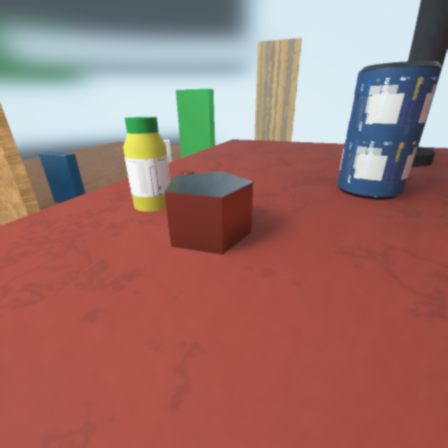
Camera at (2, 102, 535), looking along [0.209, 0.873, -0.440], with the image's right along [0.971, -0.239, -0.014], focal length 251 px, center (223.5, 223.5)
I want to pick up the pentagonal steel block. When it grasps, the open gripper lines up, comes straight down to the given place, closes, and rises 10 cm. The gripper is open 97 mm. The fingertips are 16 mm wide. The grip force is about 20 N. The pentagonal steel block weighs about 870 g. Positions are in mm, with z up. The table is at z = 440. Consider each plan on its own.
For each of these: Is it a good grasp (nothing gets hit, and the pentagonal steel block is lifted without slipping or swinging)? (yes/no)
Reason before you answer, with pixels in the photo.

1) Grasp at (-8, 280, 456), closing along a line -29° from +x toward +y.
Open fingertips: (100, 213) and (217, 225)
Their height above the table: 16 mm
Way in: a finger hits the pentagonal steel block at (220, 187).
Answer: no

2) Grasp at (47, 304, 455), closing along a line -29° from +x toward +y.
Open fingertips: (168, 198) and (274, 207)
Their height above the table: 15 mm
Way in: a finger hits the bottle at (159, 147).
Answer: no

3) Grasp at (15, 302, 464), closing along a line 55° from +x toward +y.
Open fingertips: (145, 219) and (206, 180)
Their height above the table: 24 mm
Way in: clear.
The fingers overlap it by 18 mm from their tips.
They meet a corner or a slope.
That's too steep for friction to hold.
Answer: no

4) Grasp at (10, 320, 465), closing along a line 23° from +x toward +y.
Open fingertips: (117, 201) and (218, 179)
Their height above the table: 25 mm
Way in: clear.
Between the pads: nothing. They close 9 mm to the side of it.
Answer: no

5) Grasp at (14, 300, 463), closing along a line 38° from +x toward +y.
Open fingertips: (128, 218) and (217, 184)
Their height above the table: 23 mm
Way in: clear.
The fingers overlap it by 19 mm from their tips.
They meet a corner or a slope.
That's too steep for friction to hold.
Answer: no
